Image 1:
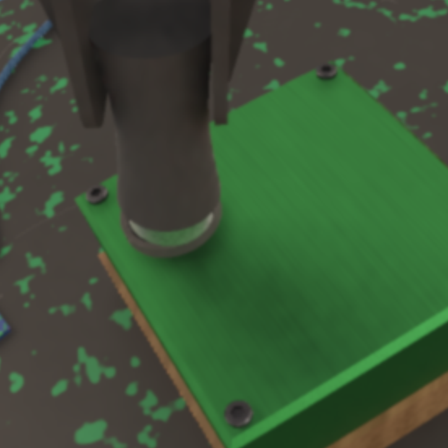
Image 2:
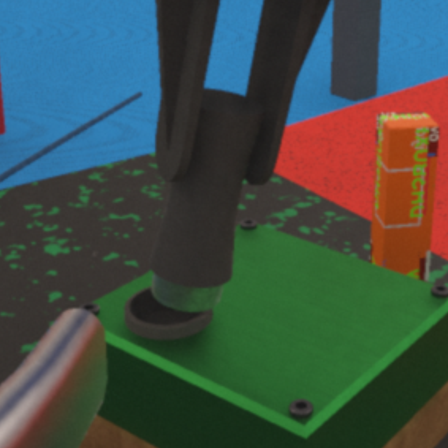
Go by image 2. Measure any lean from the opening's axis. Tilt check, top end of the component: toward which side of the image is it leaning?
Right
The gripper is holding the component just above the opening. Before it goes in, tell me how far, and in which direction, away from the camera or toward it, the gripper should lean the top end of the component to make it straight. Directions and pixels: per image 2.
2 degrees, toward the camera
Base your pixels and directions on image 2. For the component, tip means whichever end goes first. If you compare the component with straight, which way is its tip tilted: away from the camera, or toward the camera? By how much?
Toward the camera, 2 degrees
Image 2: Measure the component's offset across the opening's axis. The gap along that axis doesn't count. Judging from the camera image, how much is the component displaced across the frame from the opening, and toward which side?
5 mm toward the right
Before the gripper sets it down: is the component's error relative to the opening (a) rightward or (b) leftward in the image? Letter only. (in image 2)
a
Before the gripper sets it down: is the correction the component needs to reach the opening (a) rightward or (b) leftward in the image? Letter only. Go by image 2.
b
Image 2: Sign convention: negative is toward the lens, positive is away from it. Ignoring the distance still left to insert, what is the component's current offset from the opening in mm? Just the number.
-7
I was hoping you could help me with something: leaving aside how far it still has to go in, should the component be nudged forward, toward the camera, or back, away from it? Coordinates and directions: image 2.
back
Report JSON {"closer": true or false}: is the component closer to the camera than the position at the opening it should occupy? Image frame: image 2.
{"closer": true}
